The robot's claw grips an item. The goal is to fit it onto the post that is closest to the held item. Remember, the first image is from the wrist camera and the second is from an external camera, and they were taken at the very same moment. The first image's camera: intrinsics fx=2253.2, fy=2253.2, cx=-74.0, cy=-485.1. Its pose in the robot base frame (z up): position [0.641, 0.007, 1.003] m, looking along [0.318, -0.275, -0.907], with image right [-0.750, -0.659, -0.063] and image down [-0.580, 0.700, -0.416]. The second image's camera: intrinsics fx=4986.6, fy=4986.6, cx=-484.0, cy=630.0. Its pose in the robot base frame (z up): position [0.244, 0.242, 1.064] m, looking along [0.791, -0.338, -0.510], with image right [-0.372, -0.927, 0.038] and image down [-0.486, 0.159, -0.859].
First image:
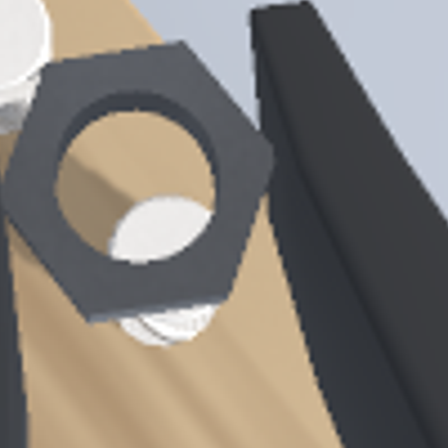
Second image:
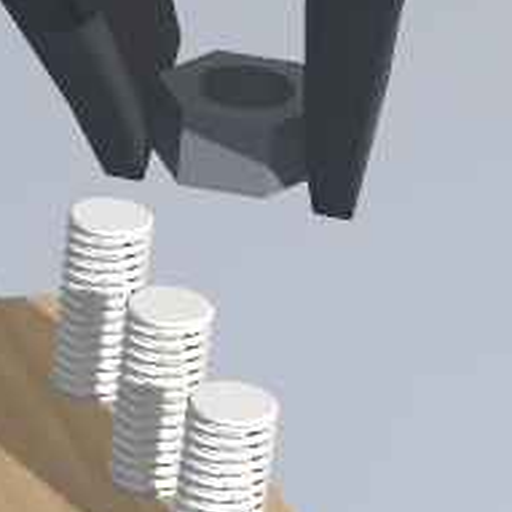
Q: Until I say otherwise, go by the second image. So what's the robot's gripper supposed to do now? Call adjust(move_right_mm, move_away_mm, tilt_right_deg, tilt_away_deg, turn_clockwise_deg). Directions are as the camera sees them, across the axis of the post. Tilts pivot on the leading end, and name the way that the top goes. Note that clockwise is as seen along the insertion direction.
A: adjust(2.7, -2.2, 1, 1, 0)
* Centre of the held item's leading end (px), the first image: (135, 191)
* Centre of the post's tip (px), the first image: (170, 257)
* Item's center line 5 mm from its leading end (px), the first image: (135, 181)
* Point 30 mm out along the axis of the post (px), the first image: (186, 205)
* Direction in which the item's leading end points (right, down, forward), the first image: [0.08, 0.40, 0.91]
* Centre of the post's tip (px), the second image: (233, 400)
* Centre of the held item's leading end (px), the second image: (236, 160)
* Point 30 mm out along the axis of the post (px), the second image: (265, 145)
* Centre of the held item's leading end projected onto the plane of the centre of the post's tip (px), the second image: (208, 388)
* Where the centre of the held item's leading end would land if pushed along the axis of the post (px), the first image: (127, 240)
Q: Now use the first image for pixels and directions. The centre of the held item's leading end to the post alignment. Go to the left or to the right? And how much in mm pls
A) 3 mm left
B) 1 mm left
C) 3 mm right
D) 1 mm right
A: C
